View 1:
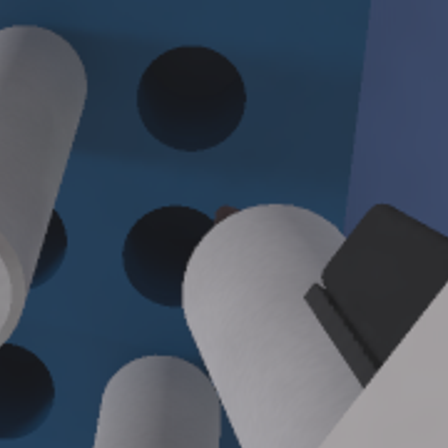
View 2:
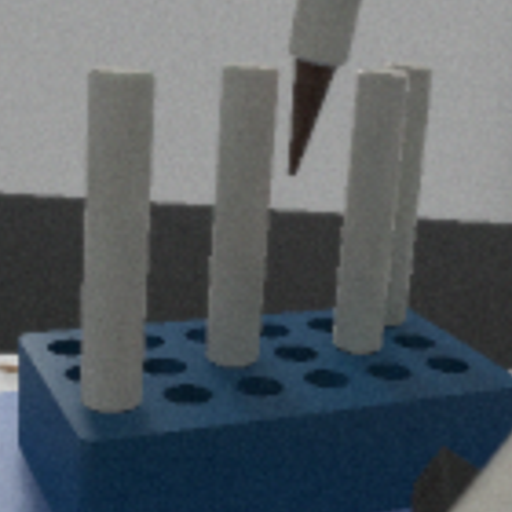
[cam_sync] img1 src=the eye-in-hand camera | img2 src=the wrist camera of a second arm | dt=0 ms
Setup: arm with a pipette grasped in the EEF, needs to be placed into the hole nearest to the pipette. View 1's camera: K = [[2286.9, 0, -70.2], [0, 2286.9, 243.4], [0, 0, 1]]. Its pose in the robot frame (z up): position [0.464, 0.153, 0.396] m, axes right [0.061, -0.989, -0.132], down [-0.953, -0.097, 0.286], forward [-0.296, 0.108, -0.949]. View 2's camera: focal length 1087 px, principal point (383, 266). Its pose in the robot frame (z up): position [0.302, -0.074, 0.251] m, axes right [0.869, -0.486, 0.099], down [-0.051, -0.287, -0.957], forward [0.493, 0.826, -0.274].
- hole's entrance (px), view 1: (191, 98)
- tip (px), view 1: (225, 216)
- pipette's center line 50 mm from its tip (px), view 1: (320, 370)
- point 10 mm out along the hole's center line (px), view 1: (188, 119)
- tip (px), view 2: (291, 174)
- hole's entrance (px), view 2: (259, 386)
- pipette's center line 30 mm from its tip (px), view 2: (319, 47)
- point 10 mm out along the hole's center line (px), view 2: (262, 348)
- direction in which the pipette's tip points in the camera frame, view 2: [-0.23, 0.91, 0.34]
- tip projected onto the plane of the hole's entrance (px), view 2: (274, 391)
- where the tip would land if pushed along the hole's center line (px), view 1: (230, 82)
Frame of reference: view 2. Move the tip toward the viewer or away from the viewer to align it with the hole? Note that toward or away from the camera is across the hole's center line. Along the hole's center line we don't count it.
away
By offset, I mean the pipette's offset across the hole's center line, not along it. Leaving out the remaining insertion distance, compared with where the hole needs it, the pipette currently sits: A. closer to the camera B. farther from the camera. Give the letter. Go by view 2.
A
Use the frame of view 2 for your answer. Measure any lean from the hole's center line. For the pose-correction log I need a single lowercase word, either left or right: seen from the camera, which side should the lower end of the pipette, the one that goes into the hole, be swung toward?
right
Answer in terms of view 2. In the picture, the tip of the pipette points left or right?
left
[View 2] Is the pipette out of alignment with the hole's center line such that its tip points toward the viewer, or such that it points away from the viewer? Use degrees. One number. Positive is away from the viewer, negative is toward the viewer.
4.7
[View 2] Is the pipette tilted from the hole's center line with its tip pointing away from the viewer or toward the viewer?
away
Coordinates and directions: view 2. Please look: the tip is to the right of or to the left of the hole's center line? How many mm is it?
right, 4 mm
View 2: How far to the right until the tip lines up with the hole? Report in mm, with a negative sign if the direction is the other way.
-4
